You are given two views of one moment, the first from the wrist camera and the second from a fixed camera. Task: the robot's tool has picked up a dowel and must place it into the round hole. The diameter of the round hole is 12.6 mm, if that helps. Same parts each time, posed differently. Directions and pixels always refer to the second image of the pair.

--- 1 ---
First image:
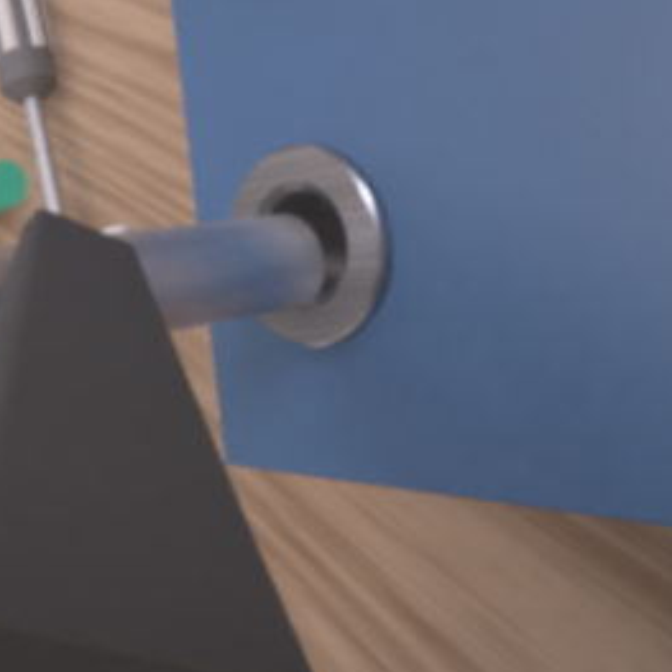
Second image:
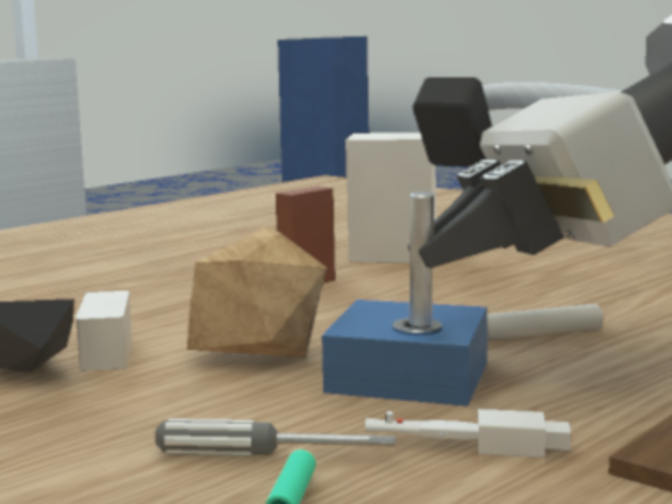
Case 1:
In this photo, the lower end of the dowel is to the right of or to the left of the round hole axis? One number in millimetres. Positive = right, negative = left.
2
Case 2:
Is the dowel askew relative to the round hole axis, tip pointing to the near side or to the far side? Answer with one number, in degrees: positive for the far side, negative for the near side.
3
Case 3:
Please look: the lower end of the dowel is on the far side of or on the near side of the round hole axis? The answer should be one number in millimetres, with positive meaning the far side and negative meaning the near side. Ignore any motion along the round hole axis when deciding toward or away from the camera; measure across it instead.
-1
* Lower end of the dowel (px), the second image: [420, 323]
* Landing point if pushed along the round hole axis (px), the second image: [420, 324]
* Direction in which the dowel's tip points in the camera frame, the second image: [0.04, 0.97, 0.24]

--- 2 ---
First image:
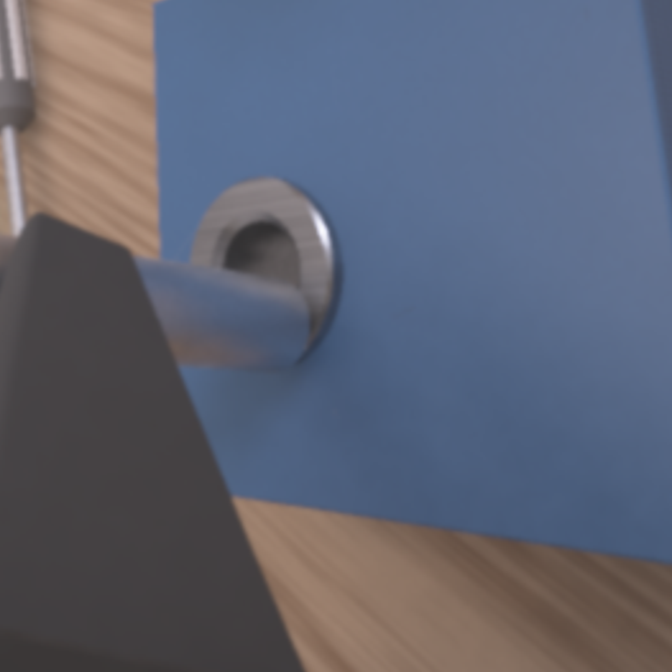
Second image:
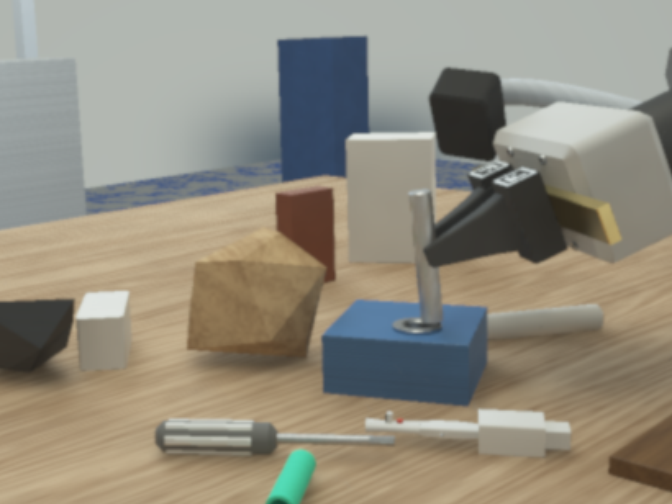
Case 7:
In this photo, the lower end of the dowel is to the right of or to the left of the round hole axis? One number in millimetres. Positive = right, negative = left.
7
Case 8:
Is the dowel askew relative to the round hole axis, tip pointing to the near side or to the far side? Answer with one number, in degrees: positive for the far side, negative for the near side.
0
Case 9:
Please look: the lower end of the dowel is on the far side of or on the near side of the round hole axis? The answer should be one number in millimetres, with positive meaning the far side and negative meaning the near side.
3
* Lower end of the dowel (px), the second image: [432, 321]
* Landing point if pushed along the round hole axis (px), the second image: [432, 322]
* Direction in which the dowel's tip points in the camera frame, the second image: [0.13, 0.98, 0.17]

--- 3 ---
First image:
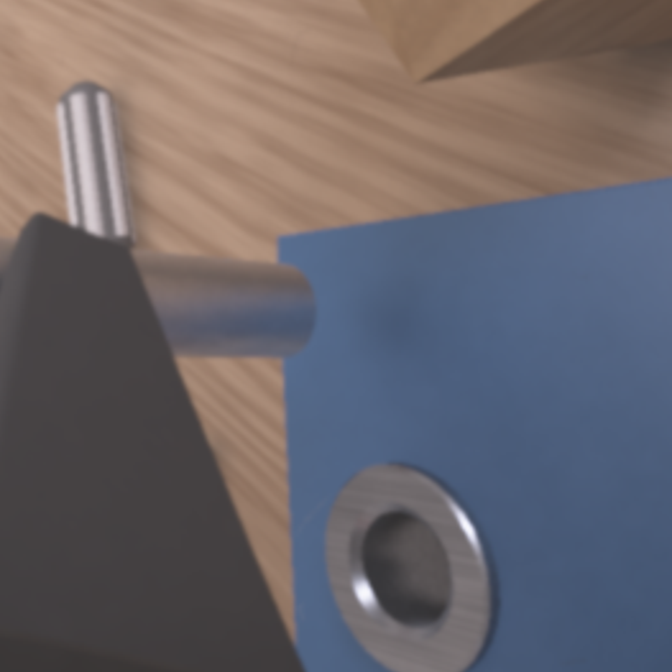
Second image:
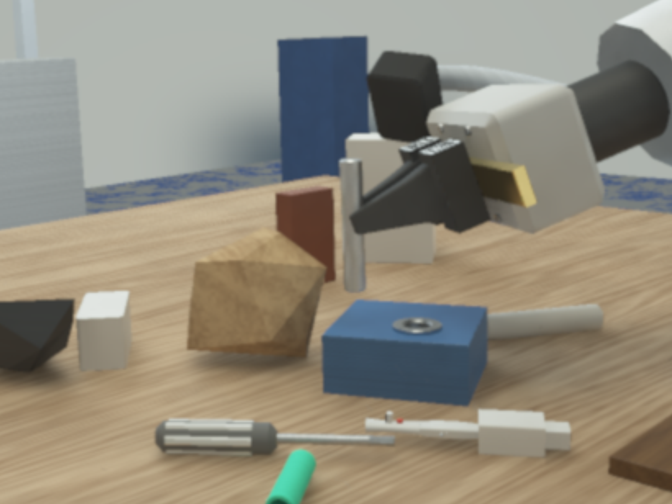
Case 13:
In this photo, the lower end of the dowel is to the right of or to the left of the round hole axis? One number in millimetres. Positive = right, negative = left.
-29
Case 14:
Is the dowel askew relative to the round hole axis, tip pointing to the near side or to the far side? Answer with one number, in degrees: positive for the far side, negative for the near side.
-1
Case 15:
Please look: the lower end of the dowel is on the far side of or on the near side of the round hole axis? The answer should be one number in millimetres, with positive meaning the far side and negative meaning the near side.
5
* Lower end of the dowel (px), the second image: [355, 289]
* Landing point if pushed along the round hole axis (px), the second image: [355, 320]
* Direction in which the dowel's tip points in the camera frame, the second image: [0.06, 0.98, 0.17]

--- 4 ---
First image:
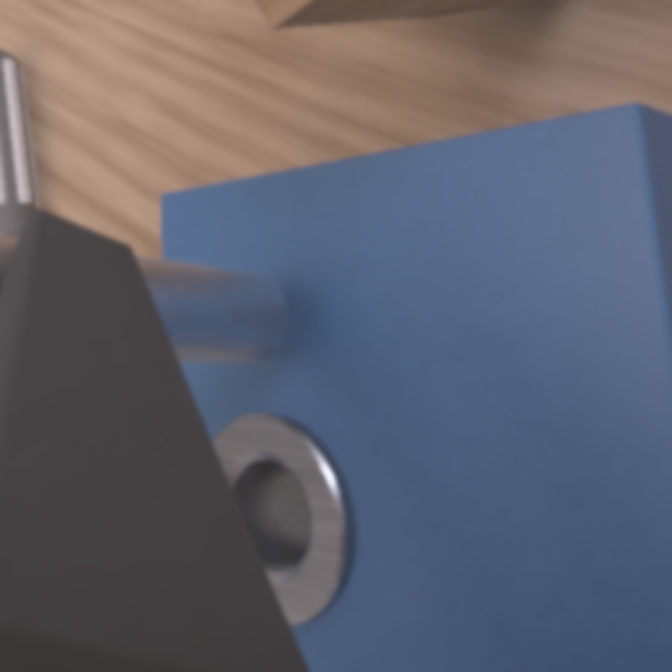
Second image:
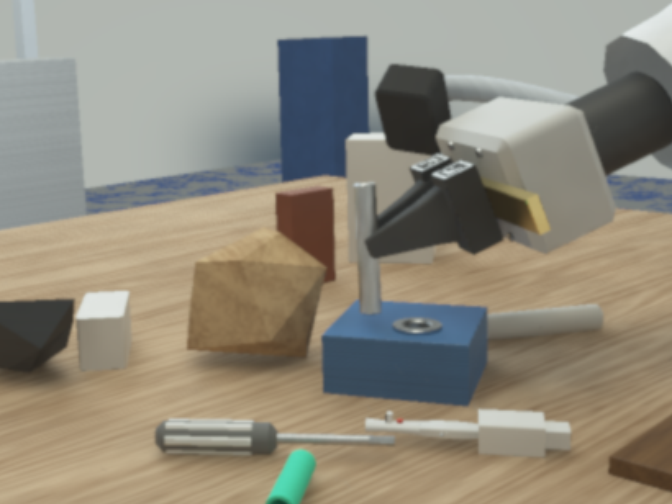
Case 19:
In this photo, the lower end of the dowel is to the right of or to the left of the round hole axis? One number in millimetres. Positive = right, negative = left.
-22
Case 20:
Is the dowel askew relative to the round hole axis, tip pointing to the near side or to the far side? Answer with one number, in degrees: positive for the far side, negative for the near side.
-6
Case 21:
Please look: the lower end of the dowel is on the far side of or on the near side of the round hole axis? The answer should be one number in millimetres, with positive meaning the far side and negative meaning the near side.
8
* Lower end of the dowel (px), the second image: [370, 313]
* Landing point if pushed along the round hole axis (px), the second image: [371, 319]
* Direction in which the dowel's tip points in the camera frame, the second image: [0.06, 0.99, 0.08]

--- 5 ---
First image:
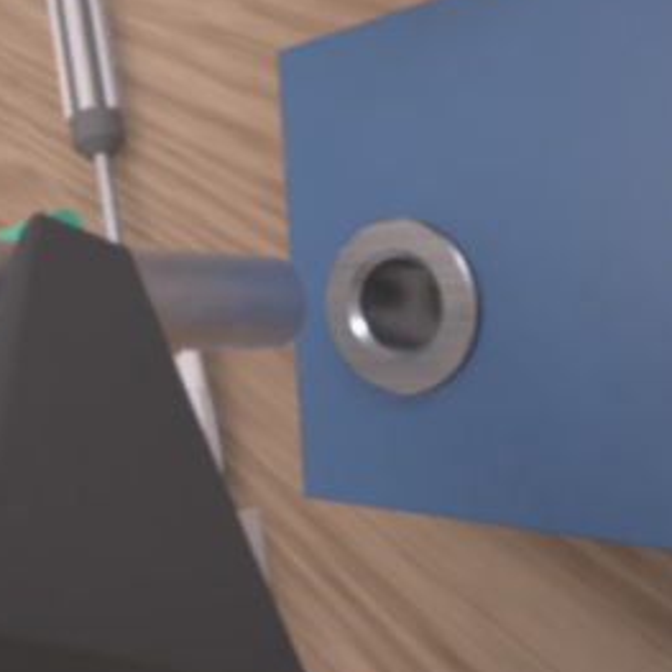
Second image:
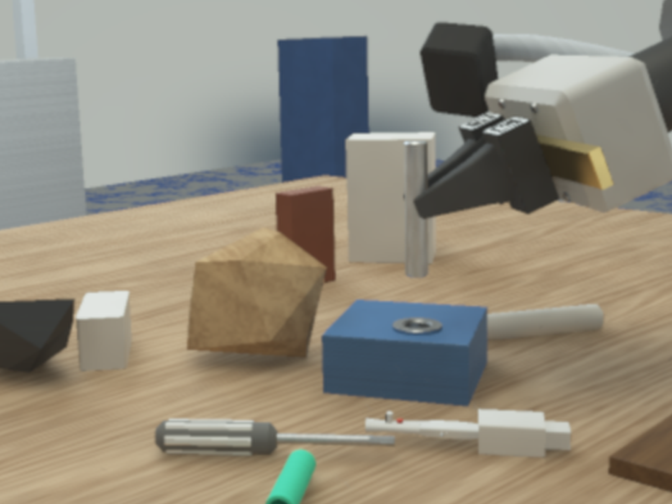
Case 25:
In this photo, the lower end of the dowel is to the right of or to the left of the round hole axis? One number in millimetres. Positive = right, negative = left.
0
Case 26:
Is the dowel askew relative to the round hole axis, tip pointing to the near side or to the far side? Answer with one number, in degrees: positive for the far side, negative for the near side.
0
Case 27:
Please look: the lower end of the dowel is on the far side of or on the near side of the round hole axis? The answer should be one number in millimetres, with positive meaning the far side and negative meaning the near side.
0
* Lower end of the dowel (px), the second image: [416, 275]
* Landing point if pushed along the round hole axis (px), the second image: [417, 324]
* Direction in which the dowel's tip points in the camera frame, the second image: [0.04, 0.98, 0.19]

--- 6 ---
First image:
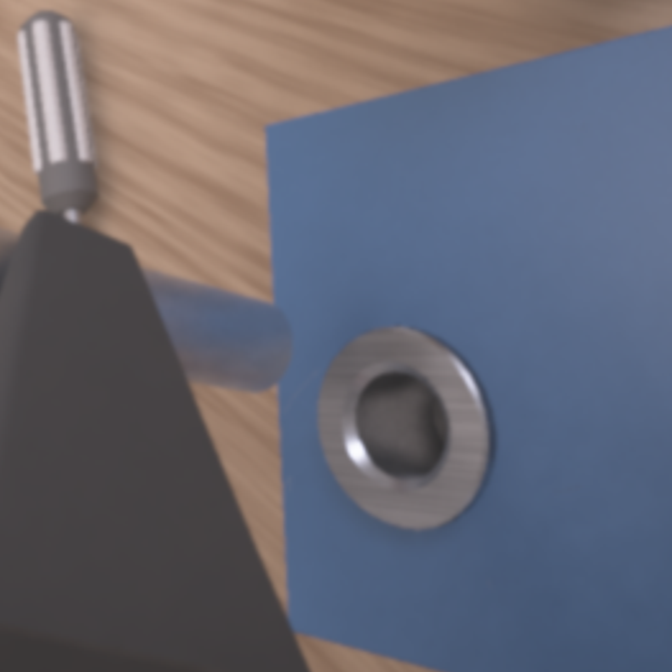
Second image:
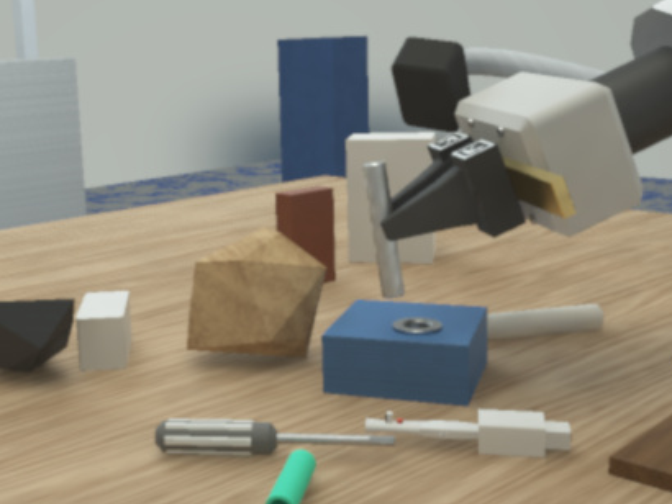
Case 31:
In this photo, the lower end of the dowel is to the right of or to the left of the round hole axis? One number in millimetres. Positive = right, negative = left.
-11
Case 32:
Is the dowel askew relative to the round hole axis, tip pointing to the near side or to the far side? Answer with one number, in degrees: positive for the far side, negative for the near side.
-4
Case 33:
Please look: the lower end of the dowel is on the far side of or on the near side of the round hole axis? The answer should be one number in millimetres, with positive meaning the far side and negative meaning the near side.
-6
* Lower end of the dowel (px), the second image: [393, 296]
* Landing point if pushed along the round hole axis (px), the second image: [394, 327]
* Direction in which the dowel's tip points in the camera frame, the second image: [0.16, 0.98, 0.10]
